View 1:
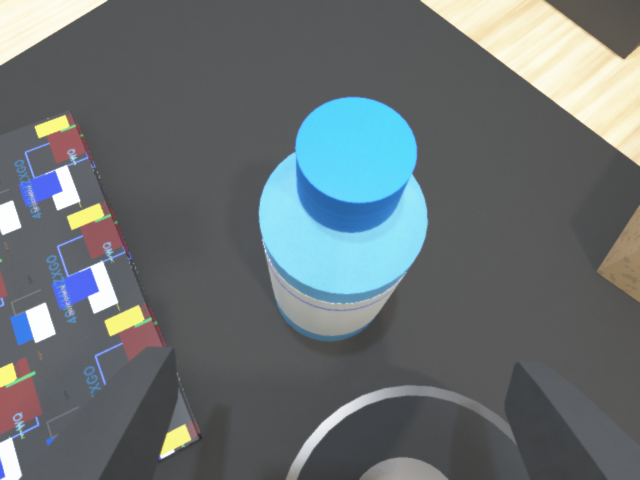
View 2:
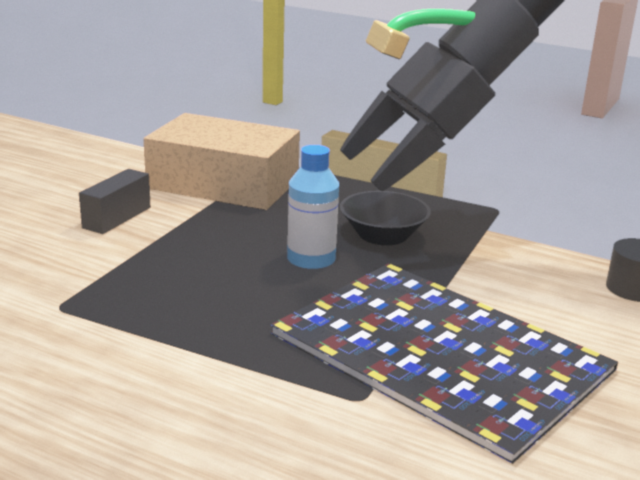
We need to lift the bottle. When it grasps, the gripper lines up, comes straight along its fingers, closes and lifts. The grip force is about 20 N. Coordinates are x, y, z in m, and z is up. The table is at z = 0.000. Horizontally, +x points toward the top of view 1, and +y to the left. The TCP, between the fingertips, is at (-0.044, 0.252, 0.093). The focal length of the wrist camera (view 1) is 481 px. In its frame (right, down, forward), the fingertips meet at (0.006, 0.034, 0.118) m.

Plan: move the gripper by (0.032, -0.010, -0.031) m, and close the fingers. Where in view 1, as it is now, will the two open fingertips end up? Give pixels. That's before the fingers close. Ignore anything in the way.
(241, 281) and (488, 291)

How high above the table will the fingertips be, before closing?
0.063 m

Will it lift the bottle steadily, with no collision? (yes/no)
no

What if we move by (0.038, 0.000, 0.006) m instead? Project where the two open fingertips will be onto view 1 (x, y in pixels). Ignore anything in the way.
(185, 216) and (496, 231)

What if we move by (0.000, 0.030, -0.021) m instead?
(88, 377) and (376, 389)

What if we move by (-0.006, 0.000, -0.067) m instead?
(218, 405) and (439, 413)

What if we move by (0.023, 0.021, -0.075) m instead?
(174, 332) and (375, 340)

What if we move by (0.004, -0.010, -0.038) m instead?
(237, 368) and (490, 378)

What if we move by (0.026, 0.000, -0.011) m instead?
(195, 280) and (481, 292)

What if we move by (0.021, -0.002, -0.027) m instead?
(211, 310) and (471, 321)

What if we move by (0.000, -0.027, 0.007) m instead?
(284, 368) and (632, 381)
